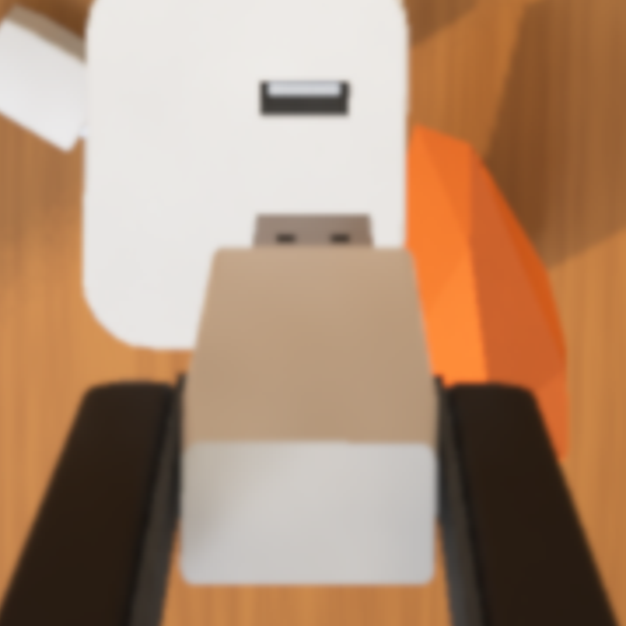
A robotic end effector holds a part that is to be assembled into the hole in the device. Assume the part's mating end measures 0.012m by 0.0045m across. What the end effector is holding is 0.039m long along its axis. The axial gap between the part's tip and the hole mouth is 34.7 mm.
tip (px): x=312, y=235
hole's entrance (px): x=304, y=98
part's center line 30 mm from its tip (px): x=309, y=428
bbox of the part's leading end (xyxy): [254, 211, 371, 258]
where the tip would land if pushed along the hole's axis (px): x=315, y=83
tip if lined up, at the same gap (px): x=298, y=254
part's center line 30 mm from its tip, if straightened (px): x=308, y=471

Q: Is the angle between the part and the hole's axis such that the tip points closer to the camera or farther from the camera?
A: farther

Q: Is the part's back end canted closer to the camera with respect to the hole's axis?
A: yes

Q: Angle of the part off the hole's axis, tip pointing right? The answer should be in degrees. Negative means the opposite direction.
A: 0.0

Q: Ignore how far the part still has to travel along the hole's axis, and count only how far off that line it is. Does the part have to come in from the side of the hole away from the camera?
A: No
